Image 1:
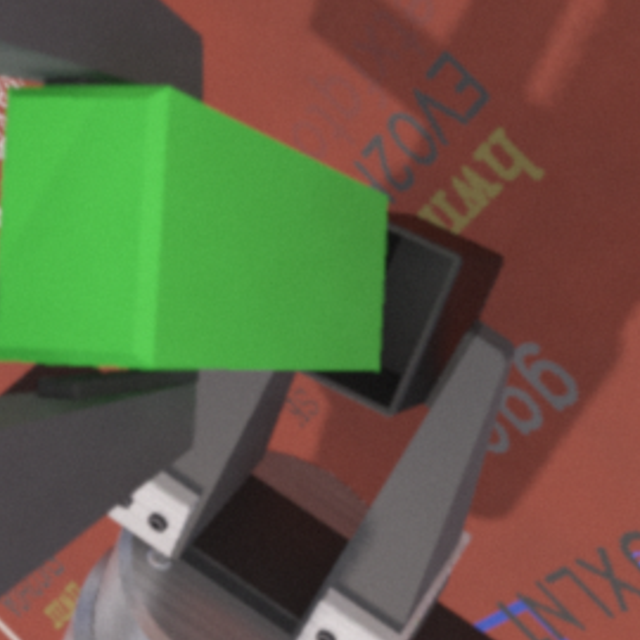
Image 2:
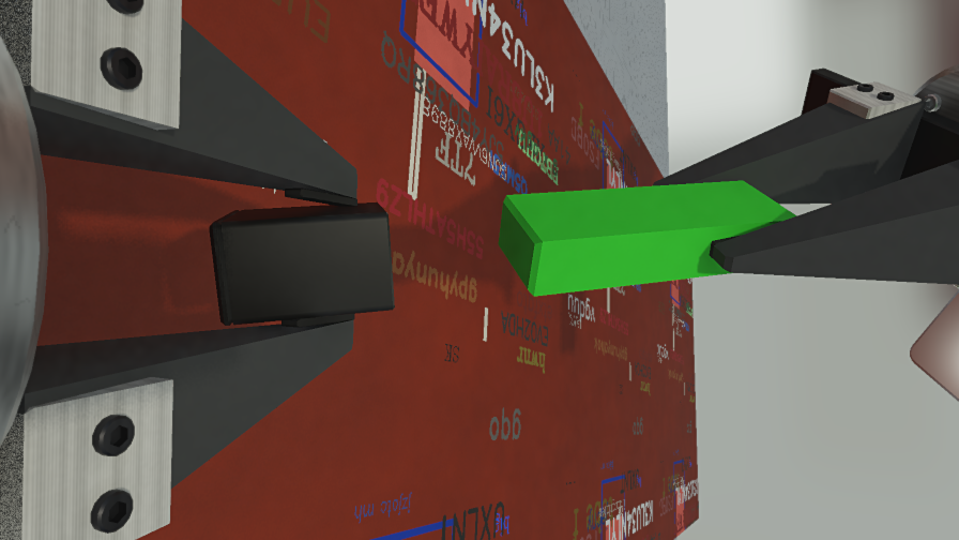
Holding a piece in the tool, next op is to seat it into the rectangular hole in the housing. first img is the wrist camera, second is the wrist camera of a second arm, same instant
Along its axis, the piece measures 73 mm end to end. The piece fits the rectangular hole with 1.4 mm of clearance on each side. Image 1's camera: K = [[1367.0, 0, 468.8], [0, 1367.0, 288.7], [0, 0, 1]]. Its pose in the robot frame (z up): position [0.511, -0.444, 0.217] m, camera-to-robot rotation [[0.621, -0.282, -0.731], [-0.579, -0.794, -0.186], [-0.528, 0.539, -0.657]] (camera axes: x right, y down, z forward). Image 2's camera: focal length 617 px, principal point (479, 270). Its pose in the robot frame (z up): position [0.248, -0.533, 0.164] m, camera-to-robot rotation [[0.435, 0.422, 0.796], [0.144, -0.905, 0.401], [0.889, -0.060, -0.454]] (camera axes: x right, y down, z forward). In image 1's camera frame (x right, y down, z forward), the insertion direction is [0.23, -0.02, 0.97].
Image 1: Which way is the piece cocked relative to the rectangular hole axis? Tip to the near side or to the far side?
far side

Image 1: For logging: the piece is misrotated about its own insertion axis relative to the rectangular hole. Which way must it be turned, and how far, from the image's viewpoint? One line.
clockwise 23 degrees

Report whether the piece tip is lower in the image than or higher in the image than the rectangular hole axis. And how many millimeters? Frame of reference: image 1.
higher, 4.9 mm

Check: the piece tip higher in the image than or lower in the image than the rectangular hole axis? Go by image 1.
higher

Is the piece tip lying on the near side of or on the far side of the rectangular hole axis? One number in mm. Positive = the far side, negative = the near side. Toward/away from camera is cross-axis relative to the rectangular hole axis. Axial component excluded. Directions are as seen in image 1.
-4.5

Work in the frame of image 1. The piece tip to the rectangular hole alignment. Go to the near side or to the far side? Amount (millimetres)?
far side, 4.5 mm

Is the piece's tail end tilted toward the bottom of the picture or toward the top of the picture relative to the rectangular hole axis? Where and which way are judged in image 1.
up
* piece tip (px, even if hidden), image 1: (333, 281)
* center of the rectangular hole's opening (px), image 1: (373, 312)
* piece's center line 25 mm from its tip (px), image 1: (270, 267)
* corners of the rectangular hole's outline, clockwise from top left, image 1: (358, 214), (454, 259), (389, 409), (294, 363)
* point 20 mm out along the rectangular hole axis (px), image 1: (331, 317)
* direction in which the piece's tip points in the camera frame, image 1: [0.19, 0.06, 0.98]
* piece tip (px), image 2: (515, 244)
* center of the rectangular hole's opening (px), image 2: (386, 251)
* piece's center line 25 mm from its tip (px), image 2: (608, 236)
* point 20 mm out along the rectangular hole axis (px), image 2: (476, 245)
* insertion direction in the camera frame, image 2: [-0.97, 0.08, -0.21]
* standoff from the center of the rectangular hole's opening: 30.8 mm
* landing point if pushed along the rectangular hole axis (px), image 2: (384, 254)
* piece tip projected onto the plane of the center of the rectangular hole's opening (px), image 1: (398, 278)
